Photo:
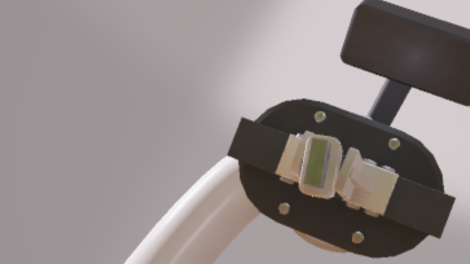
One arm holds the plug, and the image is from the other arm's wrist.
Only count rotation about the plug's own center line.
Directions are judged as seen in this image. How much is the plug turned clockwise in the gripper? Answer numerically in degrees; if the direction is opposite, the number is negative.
-11

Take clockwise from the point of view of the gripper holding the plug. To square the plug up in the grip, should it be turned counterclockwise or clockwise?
Counterclockwise

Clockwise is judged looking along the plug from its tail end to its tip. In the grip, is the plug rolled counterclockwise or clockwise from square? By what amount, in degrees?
Clockwise, 11°

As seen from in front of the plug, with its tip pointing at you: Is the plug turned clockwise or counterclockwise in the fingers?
Counterclockwise
